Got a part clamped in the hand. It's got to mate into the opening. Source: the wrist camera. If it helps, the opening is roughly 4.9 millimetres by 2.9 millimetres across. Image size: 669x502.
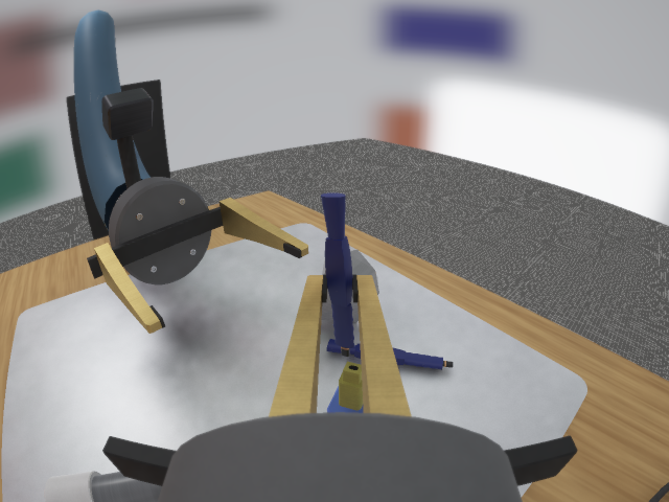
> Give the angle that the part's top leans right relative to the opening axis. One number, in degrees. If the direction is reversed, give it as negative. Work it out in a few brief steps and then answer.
Tip at (345, 354)
50 mm back along its center line: (338, 264)
If it were straight, that would be at (347, 267)
The difference has a component of 9.4 px left
At about 2.37 px/mm, that's 9.4 / 2.37 = 4.0 mm
Its top leans asin(4.0 / 50) = 5° that way, so its tip points right
Answer: -5
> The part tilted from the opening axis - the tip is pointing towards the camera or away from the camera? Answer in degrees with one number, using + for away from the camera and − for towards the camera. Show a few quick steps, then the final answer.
If it were straight, the part would be seen about 46° from end-on
It's seen about 50° from end-on
Its top leans 50 - 46 = 4° away from the camera, so its tip points towards the camera
Answer: -4
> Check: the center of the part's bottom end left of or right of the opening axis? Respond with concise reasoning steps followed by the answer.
Tip at (345, 354), opening at (353, 367)
Gap along the axis ≈ 3.4 mm
Pushed straight in, it lands at (345, 359)
Its miss has a component of 8.3 px left
Scale that way ≈ 2.01 px/mm
Offset = 8.3 / 2.01 = 4.1 mm
Answer: left
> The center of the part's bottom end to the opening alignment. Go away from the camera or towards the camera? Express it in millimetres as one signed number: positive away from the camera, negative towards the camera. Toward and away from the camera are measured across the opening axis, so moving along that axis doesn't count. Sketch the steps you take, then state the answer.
Tip at (345, 354), opening at (353, 367)
Gap along the axis ≈ 3.4 mm
Pushed straight in, it lands at (345, 359)
Its miss has a component of 8.1 px away from the camera
Scale that way ≈ 1.42 px/mm
Offset = 8.1 / 1.42 = 5.7 mm
Answer: -5.7
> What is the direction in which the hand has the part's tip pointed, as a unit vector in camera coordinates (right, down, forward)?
[0.07, 0.91, 0.40]
